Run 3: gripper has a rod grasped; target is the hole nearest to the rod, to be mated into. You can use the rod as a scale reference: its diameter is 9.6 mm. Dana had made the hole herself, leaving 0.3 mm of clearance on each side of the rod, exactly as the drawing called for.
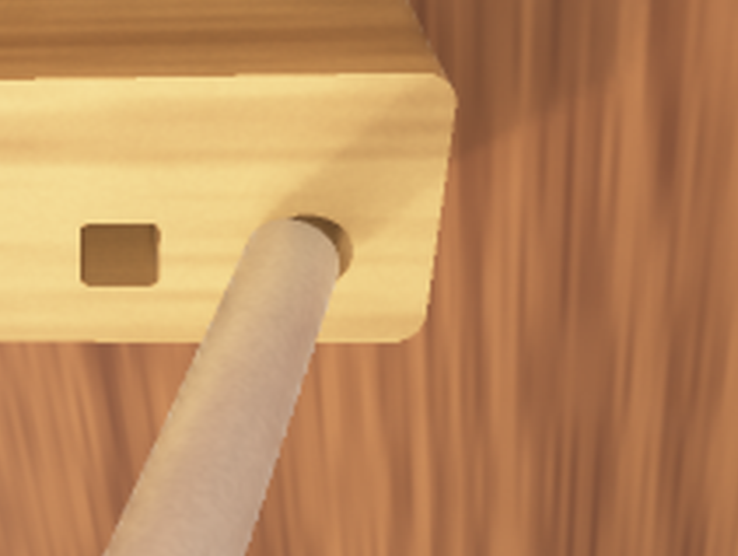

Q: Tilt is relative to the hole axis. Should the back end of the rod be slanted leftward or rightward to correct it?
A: It should be slanted rightward.
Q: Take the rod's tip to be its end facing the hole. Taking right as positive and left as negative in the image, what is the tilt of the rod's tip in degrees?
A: 18°
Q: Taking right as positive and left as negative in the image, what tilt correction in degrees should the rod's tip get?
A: -18°
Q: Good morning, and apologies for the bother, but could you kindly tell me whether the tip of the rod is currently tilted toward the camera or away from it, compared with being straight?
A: Away
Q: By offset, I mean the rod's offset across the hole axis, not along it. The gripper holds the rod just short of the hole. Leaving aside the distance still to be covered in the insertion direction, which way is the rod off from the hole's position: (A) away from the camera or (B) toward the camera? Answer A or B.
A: B
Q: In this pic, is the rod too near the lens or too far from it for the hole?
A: Too near
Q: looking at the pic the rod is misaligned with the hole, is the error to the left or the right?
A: to the left
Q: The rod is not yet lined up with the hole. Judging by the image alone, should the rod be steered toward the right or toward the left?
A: Toward the right
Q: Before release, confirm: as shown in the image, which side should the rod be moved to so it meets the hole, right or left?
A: Right
